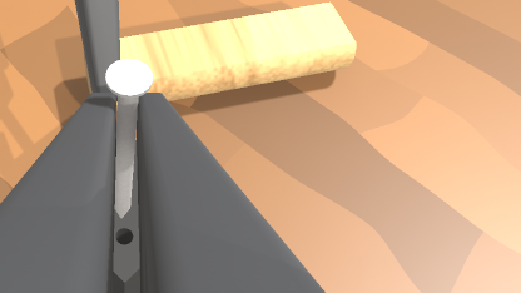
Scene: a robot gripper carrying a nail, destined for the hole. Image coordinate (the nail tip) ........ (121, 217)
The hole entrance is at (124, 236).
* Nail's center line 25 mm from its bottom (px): (123, 173)
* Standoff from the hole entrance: 7 mm
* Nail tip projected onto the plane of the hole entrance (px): (121, 228)
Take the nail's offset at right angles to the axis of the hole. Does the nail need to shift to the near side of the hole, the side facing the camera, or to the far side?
near
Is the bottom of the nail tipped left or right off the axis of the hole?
Left
